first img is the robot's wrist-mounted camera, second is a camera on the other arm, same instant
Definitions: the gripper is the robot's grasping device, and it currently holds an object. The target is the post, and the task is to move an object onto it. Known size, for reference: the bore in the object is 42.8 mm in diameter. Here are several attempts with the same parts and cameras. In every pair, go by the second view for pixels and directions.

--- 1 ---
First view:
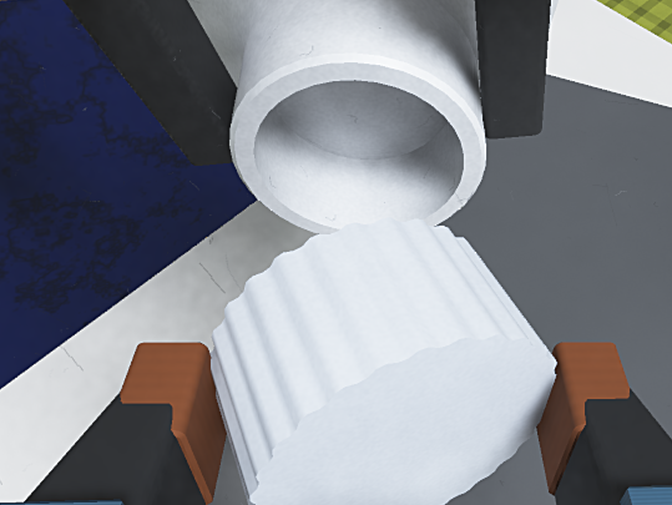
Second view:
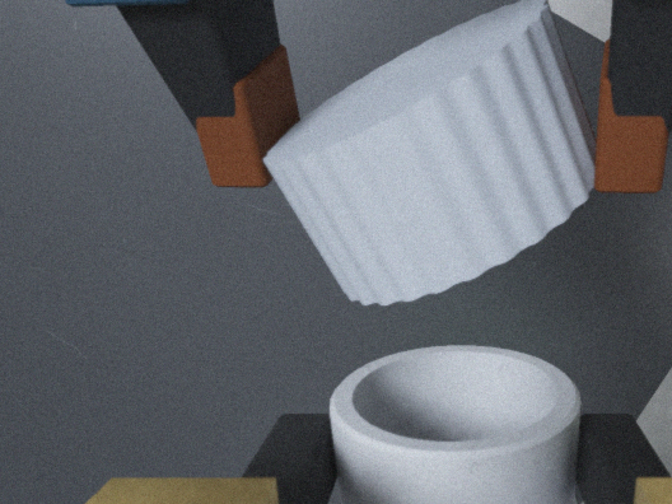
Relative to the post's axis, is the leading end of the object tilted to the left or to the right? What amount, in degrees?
right, 24.3°

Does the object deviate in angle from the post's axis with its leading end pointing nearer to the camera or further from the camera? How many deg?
further, 6.5°

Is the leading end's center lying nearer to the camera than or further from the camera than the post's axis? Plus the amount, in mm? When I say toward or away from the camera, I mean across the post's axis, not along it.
further, 12.2 mm
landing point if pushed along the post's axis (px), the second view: x=469, y=362
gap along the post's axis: 25.4 mm

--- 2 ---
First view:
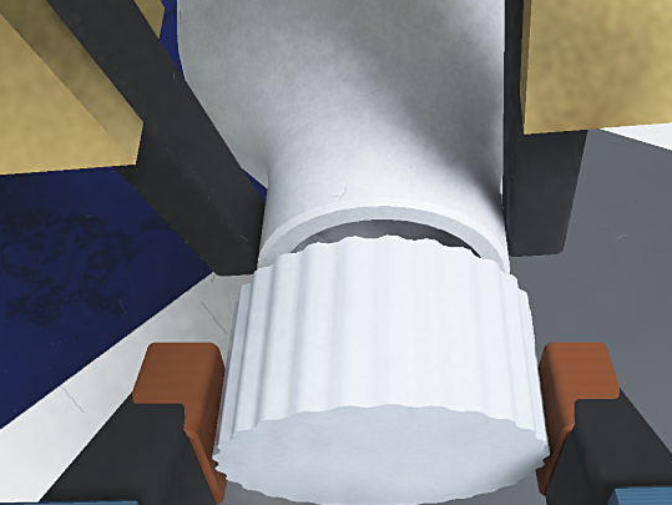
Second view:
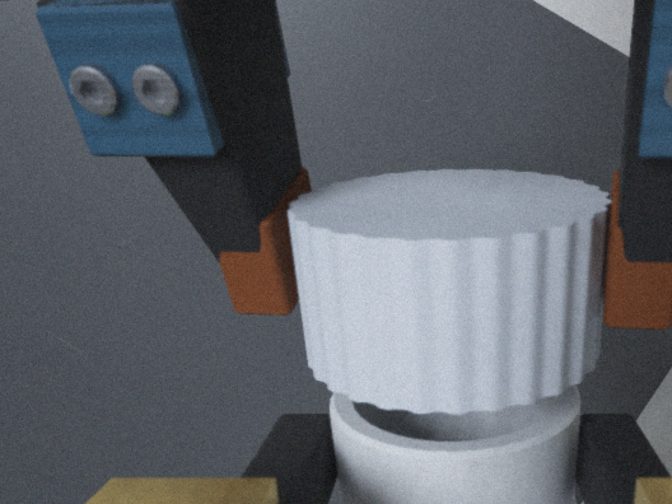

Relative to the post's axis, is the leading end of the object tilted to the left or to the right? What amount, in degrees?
0.0°

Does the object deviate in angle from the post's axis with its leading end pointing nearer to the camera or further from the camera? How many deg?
0.0°

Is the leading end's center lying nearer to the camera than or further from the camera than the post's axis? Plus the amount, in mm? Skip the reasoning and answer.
0.0 mm
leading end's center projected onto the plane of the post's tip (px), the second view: x=454, y=391
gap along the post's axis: 7.9 mm

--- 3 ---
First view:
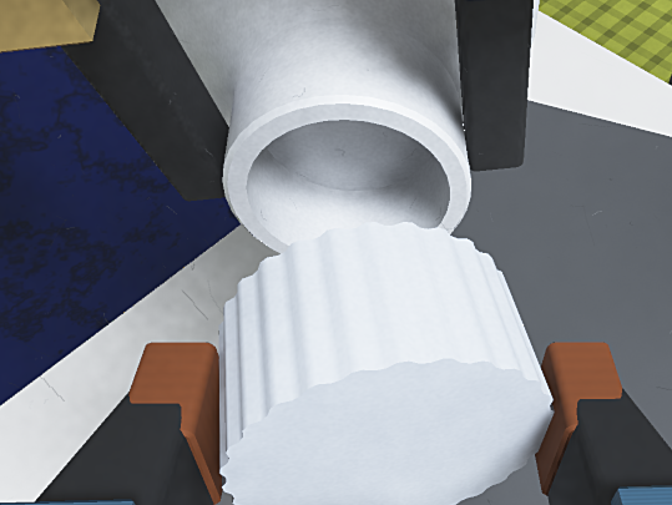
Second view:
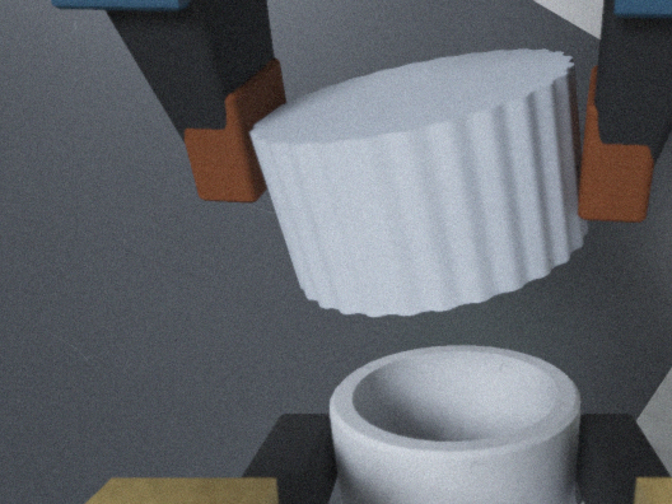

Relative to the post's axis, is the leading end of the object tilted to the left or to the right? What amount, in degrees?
right, 9.3°

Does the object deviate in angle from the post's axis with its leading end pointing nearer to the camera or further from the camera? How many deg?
further, 5.7°

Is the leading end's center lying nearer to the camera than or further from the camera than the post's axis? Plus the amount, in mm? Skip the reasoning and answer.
further, 7.6 mm
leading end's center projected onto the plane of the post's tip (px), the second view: x=445, y=372
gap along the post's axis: 22.3 mm

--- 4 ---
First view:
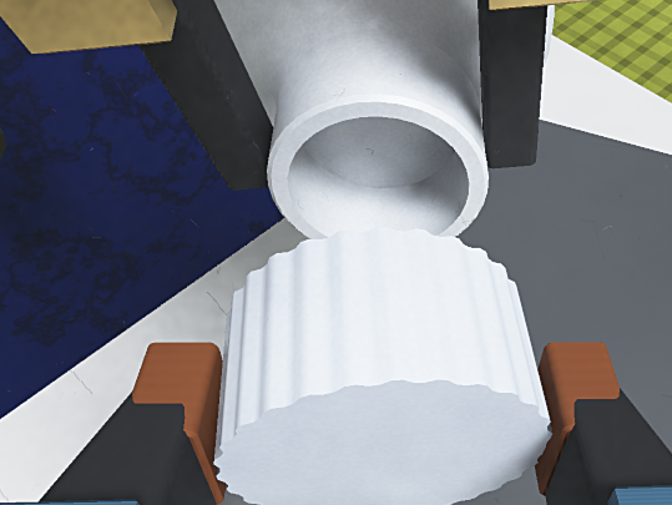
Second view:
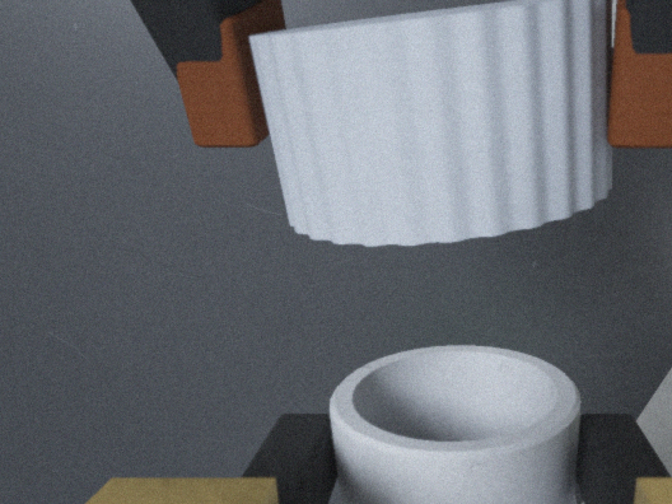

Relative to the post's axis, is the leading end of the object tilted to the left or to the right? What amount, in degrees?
right, 4.7°

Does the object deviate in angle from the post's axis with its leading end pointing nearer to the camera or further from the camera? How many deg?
further, 0.7°

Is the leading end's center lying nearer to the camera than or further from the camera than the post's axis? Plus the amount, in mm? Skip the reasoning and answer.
0.0 mm
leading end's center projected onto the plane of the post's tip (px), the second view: x=454, y=391
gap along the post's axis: 31.7 mm

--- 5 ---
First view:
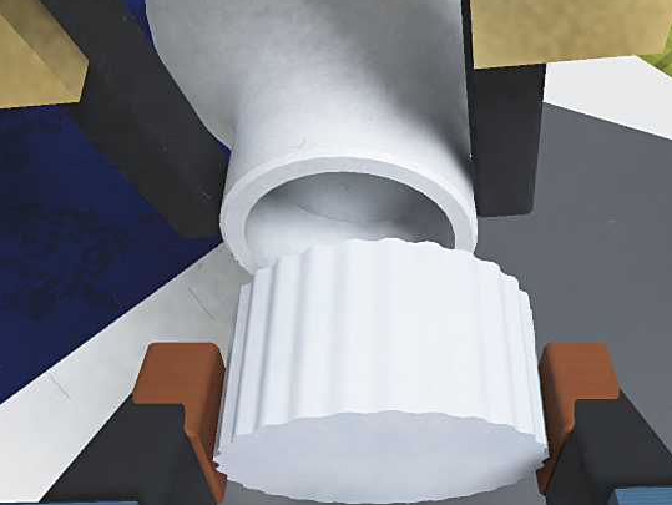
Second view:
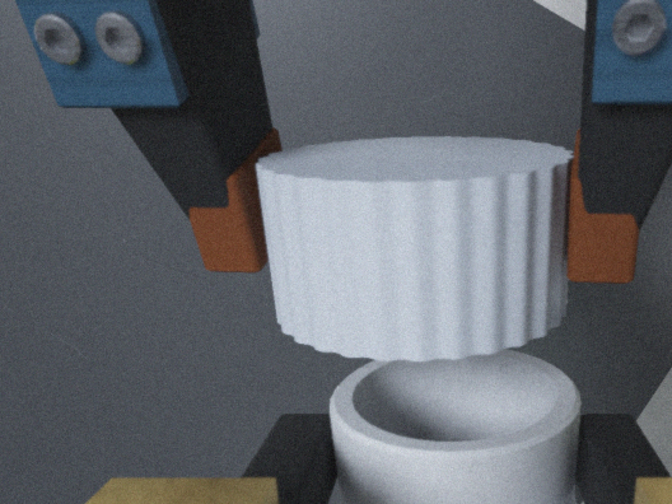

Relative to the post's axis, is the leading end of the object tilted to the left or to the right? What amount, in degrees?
left, 0.4°

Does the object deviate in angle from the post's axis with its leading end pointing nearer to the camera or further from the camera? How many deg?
nearer, 1.4°

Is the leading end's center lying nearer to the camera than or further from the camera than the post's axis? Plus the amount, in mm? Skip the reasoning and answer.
further, 4.9 mm
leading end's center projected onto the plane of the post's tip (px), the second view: x=426, y=380
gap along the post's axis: 13.2 mm

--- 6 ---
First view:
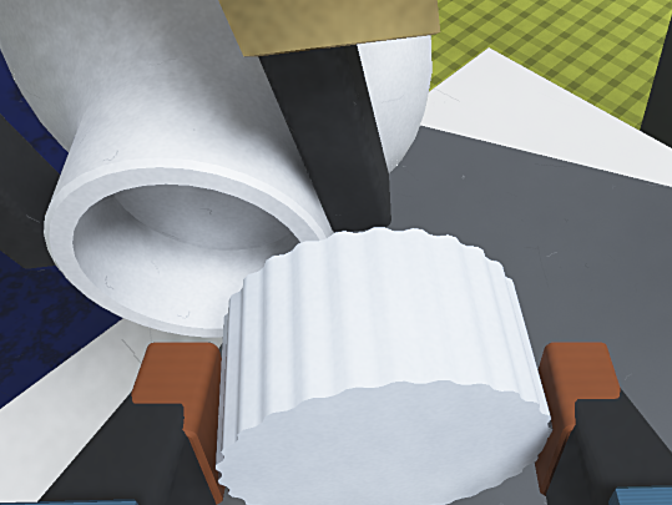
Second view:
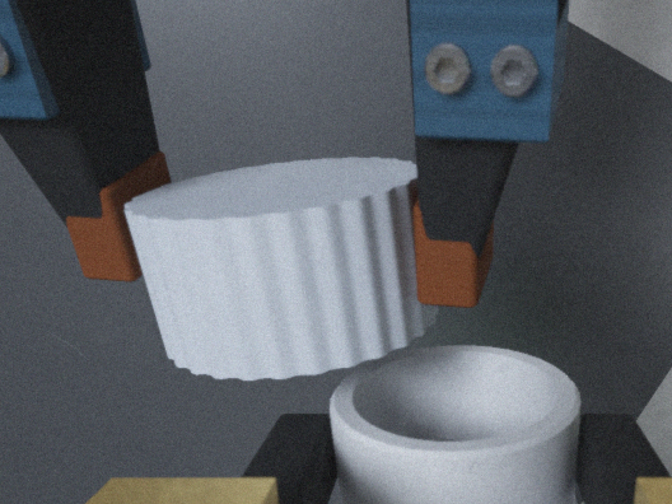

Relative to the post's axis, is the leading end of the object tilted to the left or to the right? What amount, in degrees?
right, 3.4°

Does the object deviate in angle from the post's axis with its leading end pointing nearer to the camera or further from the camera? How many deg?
nearer, 0.9°

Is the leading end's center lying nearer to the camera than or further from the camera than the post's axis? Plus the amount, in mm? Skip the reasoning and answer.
further, 14.0 mm
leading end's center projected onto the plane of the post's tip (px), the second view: x=310, y=368
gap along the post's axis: 8.5 mm
